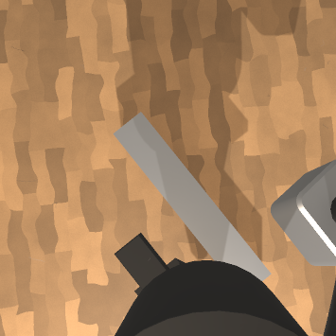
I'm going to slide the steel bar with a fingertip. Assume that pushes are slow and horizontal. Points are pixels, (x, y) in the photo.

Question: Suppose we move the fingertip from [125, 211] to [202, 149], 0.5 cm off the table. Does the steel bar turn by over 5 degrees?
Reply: Yes

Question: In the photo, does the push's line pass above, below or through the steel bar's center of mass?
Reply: Above it

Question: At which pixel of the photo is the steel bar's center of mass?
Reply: [191, 202]

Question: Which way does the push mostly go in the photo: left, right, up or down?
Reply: right
